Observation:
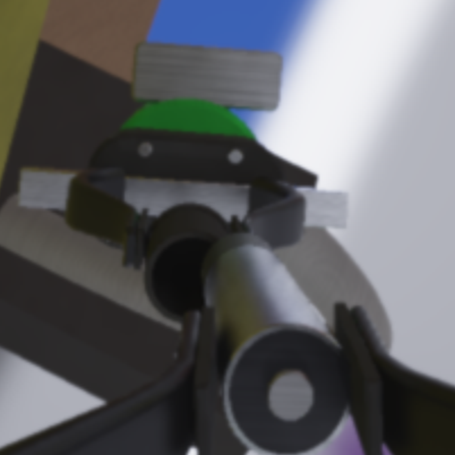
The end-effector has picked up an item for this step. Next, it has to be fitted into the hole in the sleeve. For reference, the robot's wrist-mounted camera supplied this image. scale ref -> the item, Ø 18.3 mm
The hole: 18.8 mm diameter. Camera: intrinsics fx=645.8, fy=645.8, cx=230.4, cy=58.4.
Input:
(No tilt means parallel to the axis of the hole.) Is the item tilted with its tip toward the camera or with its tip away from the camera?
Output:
It's tilted 3° with its tip away from the camera.
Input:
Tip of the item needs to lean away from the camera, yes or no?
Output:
No
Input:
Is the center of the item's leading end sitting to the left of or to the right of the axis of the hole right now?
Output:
Right
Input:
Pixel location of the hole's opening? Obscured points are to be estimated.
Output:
(191, 277)
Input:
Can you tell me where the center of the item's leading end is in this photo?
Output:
(240, 271)
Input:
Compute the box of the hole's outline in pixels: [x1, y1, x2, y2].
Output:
[151, 237, 231, 317]
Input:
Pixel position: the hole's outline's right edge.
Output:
(230, 269)
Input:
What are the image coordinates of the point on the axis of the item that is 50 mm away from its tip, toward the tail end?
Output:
(272, 351)
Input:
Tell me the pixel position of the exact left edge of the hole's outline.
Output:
(151, 286)
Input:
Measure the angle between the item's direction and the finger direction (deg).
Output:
7°
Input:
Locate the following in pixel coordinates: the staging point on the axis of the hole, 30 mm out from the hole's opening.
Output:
(194, 328)
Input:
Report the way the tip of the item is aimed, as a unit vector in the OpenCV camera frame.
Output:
[-0.09, 0.08, 0.99]
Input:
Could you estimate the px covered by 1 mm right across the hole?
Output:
4.3
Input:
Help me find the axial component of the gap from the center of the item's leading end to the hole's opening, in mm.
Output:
1 mm
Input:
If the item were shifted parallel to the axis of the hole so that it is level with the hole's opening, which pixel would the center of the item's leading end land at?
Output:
(240, 271)
